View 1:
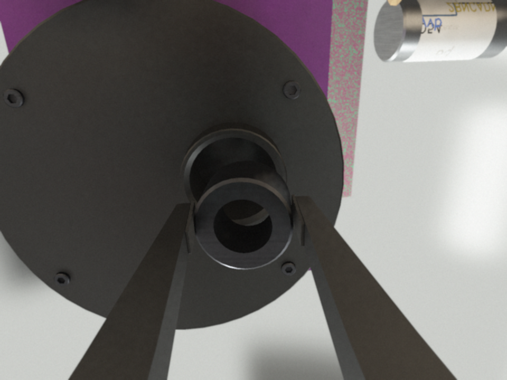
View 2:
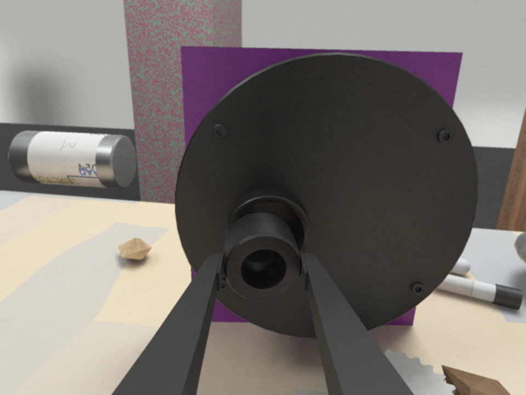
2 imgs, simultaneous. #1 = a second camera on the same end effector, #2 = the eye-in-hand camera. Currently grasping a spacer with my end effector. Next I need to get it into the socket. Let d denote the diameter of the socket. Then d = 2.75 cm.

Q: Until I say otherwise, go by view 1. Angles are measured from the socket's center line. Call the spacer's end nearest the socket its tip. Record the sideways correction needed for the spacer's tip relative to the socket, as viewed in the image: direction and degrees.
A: Left, 6°

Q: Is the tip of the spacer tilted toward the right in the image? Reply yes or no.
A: yes

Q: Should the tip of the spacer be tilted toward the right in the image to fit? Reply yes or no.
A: no

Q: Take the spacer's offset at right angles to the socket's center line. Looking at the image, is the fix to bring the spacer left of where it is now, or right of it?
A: The fix is to bring it left.

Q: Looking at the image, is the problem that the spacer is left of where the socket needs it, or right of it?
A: It's right of it.

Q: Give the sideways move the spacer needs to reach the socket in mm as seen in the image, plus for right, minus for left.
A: -4 mm

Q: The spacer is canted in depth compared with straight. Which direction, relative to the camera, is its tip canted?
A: Away from the camera

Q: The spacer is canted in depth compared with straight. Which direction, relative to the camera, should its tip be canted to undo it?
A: Toward the camera

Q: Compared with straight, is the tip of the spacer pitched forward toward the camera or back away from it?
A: The tip is pitched back away from the camera.

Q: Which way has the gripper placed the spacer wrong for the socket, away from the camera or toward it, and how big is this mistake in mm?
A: Away from the camera, 2 mm.
